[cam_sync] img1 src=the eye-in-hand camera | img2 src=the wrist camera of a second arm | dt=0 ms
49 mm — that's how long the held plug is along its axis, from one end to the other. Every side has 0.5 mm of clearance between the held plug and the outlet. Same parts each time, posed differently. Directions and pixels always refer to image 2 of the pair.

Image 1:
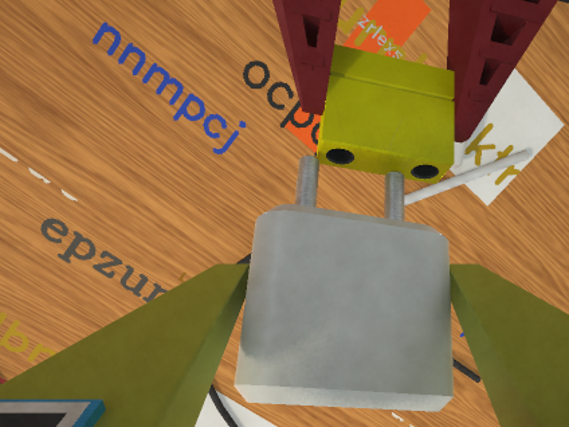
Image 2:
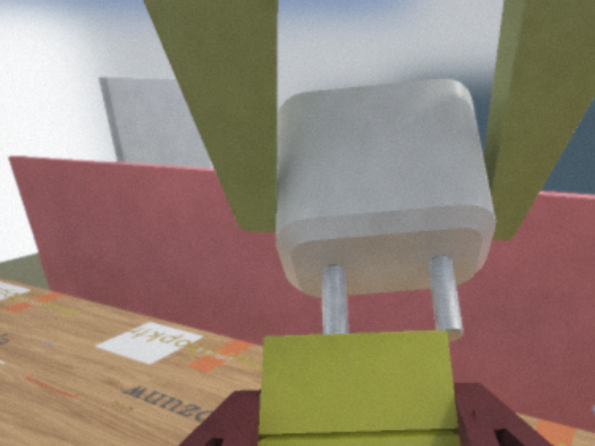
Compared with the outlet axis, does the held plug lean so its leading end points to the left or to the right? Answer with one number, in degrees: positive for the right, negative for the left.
1
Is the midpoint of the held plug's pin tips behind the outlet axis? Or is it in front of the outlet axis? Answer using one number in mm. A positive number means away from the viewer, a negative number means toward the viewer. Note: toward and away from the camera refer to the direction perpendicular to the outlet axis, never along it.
2
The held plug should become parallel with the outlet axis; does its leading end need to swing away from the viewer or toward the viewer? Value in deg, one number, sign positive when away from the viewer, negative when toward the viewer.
-1
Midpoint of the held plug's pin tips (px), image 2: (393,341)
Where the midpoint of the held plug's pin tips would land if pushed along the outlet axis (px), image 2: (393,348)

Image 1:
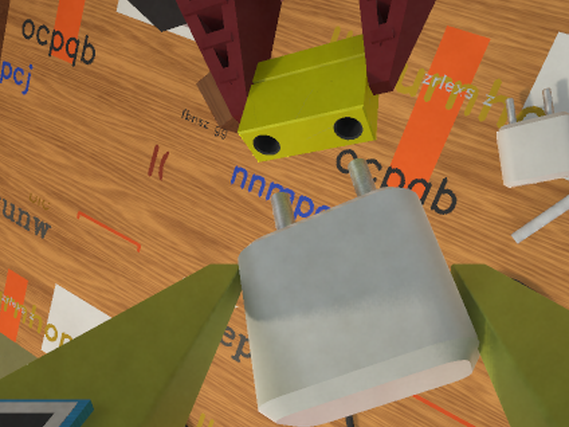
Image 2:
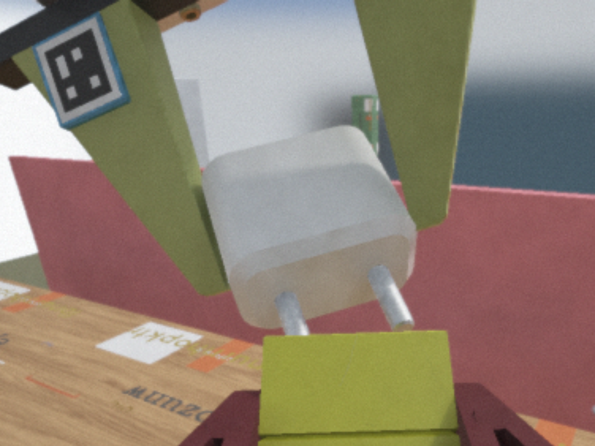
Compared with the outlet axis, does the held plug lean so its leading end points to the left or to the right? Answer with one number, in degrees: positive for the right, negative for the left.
17
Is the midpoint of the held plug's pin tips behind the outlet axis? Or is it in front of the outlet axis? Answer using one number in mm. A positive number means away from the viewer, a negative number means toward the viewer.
8
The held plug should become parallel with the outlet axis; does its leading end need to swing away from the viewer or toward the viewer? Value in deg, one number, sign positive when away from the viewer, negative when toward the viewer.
6
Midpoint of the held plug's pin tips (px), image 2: (356,344)
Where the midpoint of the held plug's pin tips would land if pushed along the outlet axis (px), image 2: (357,367)

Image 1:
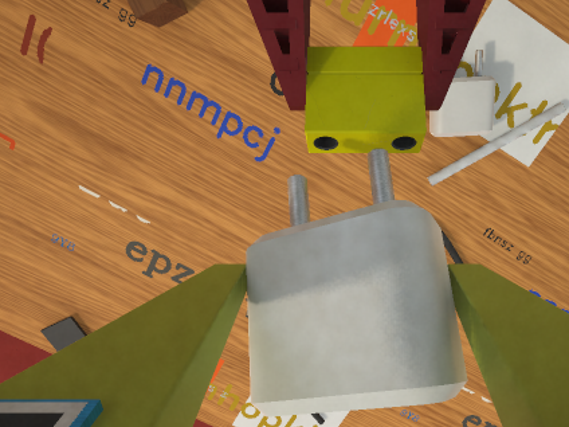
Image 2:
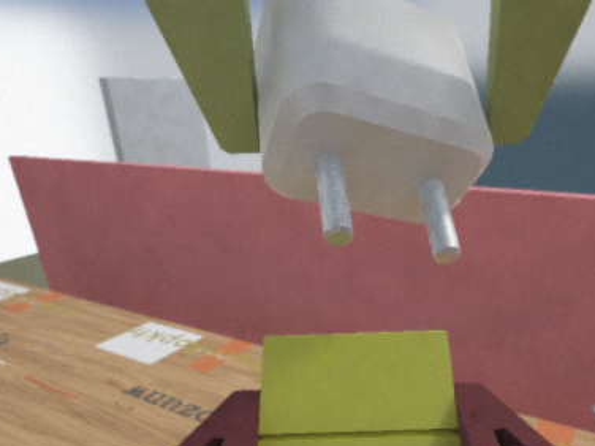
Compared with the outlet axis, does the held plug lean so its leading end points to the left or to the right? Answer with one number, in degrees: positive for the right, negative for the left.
6
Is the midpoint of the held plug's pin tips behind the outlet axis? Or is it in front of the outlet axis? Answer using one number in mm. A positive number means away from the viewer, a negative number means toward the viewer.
-10
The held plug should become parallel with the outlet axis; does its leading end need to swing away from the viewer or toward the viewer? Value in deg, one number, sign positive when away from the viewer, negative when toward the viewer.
0
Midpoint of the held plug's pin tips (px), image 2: (396,248)
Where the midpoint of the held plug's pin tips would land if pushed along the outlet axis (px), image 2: (401,313)
